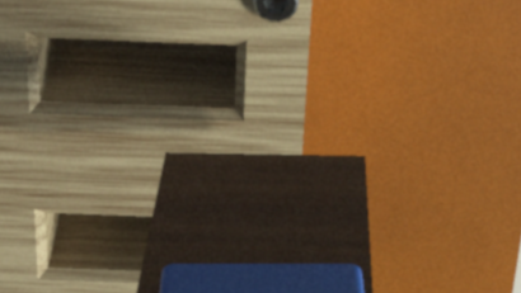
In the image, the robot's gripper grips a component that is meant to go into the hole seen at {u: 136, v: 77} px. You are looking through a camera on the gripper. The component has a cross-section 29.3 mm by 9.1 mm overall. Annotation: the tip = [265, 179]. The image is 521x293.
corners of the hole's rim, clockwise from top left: [35, 41], [236, 48], [234, 112], [38, 105]
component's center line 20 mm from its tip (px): [260, 248]
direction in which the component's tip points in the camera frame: [0.04, -0.53, 0.85]
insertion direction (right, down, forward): [0.00, -0.53, 0.85]
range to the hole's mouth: 22.2 cm
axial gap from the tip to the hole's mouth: 18.1 mm
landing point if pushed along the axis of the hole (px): [265, 125]
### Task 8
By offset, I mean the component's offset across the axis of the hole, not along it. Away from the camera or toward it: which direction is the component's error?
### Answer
Away from the camera.
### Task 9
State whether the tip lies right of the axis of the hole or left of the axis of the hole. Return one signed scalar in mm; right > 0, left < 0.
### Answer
20.8
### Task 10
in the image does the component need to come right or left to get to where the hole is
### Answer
left
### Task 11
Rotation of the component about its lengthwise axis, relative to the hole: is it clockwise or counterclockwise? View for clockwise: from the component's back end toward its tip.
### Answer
counterclockwise
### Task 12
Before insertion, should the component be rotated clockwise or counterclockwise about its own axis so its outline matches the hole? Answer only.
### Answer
clockwise
